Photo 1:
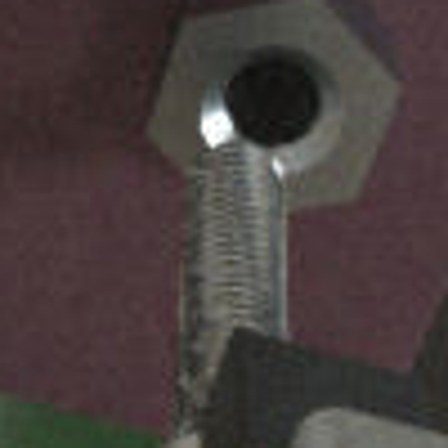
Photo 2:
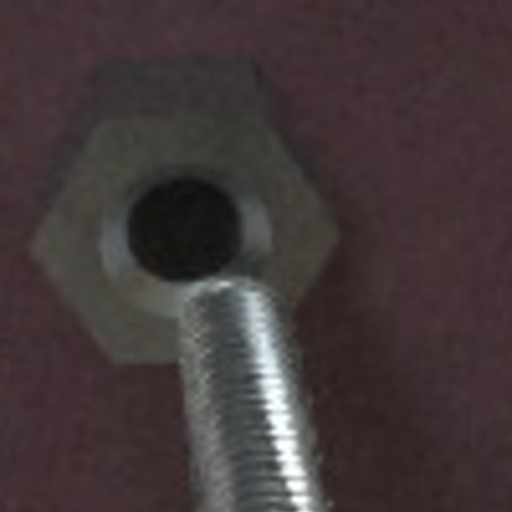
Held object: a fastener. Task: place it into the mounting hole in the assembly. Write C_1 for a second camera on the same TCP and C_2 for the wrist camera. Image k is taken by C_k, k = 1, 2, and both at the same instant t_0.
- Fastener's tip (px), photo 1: (236, 181)
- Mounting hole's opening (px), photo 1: (272, 112)
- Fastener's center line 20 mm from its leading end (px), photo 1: (233, 308)
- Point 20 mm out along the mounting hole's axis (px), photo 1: (274, 225)
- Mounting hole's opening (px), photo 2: (186, 242)
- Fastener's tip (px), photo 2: (235, 327)
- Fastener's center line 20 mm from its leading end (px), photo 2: (258, 483)
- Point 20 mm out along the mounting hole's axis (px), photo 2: (201, 380)
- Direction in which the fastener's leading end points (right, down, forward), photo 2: [-0.07, -0.50, 0.86]
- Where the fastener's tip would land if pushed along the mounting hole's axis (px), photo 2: (226, 269)
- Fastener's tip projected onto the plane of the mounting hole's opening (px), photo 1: (237, 133)
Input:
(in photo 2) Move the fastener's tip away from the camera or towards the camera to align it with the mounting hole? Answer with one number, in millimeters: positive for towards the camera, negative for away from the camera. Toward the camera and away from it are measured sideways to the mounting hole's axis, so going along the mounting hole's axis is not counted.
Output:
2.5
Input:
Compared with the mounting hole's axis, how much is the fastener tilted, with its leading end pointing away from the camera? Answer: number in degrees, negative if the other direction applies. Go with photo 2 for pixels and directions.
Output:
0
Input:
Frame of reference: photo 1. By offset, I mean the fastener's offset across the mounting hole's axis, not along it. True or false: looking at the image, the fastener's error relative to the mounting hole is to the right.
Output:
False
